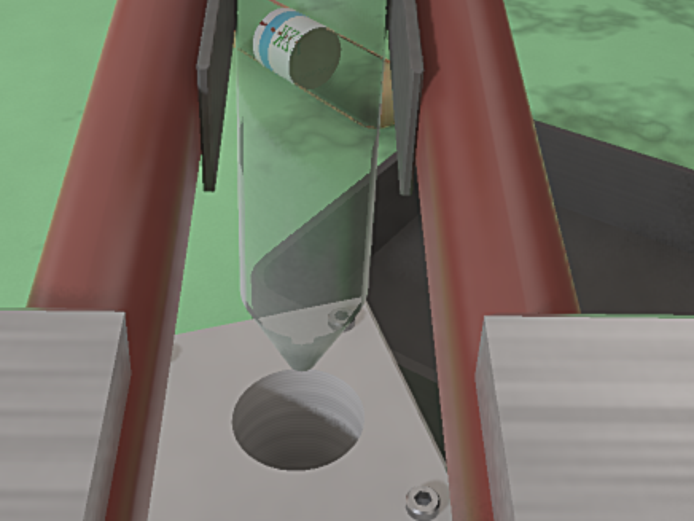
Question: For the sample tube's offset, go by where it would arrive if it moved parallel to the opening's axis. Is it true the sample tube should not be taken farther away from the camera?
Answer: No

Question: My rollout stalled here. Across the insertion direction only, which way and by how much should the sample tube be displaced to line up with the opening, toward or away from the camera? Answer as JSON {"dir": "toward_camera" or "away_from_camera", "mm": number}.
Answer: {"dir": "away_from_camera", "mm": 5}

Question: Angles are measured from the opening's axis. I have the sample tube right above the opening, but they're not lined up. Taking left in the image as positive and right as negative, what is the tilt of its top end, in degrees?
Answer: -2°

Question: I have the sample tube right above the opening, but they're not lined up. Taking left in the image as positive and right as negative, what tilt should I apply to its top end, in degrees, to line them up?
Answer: 2°

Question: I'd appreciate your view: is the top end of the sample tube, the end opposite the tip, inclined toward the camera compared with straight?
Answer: Yes

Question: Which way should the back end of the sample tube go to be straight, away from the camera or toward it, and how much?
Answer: Away from the camera, 13 degrees.

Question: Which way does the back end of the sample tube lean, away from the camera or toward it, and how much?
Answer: Toward the camera, 13 degrees.
